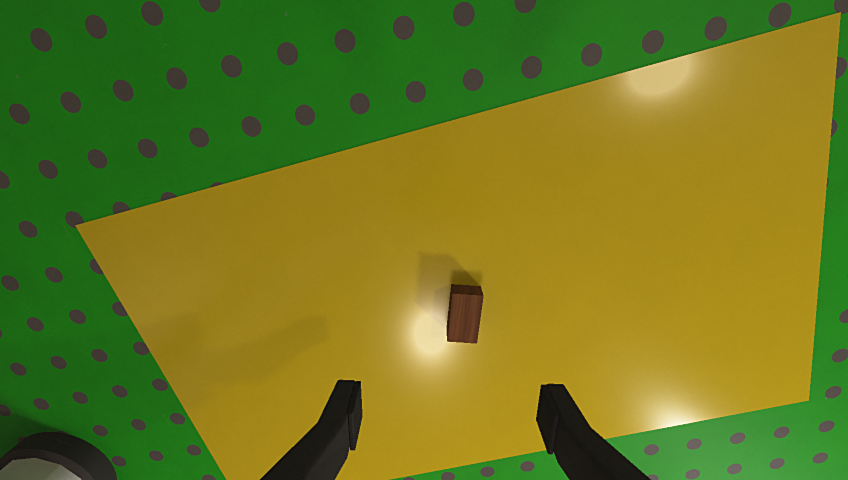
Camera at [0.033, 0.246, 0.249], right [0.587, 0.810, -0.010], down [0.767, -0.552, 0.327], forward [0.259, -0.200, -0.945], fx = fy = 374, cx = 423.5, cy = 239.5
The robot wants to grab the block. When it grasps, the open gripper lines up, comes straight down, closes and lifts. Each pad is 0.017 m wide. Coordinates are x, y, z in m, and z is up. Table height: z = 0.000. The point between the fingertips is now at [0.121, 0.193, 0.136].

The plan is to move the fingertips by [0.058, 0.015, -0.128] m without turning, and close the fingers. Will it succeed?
No

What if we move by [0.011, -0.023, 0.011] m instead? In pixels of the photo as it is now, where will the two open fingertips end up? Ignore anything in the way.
[328, 468] and [507, 472]

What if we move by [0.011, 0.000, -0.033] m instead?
[388, 362] and [530, 364]

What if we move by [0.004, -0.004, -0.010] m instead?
[363, 391] and [526, 394]
